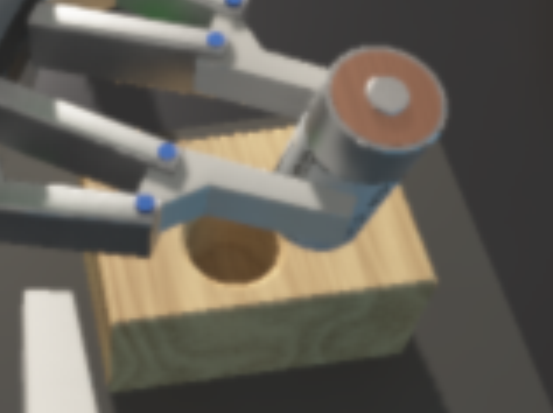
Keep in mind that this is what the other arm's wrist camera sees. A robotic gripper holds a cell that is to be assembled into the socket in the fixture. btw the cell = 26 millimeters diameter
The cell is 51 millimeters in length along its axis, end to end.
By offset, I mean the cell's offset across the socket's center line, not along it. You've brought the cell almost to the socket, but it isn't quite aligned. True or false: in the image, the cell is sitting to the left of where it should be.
False

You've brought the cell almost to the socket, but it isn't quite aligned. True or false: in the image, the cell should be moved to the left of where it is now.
True

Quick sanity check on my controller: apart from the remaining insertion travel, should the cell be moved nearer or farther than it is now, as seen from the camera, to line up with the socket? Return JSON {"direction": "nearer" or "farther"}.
{"direction": "farther"}

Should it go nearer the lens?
No

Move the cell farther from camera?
Yes

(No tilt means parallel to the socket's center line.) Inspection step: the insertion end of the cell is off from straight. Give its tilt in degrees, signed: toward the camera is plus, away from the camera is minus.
-5.8°

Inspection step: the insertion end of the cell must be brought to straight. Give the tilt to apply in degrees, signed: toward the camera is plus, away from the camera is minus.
5.8°

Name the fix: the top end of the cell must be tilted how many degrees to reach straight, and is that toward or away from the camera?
5.8 degrees away from the camera

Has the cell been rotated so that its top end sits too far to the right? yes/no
yes
